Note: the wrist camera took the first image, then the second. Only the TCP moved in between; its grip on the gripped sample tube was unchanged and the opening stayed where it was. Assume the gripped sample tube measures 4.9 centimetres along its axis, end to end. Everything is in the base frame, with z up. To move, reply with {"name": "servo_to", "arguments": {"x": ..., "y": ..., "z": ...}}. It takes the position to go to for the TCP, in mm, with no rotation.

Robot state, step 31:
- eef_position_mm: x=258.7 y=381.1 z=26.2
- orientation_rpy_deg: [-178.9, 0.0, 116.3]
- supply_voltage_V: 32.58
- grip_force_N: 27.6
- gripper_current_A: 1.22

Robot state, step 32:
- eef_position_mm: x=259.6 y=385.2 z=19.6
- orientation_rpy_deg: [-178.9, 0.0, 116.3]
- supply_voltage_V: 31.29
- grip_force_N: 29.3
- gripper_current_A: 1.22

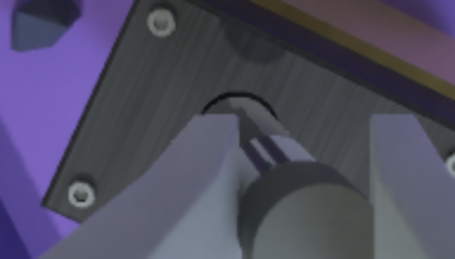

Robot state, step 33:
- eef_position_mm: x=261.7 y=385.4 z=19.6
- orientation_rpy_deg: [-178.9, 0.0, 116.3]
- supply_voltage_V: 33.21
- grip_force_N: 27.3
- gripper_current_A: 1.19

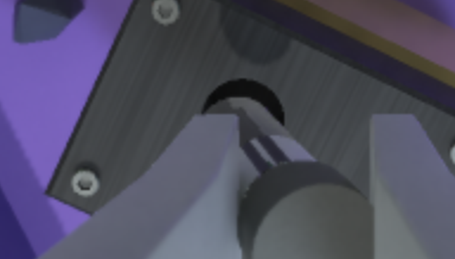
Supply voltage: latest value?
33.21 V
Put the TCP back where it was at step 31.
{"name": "servo_to", "arguments": {"x": 258.7, "y": 381.1, "z": 26.2}}
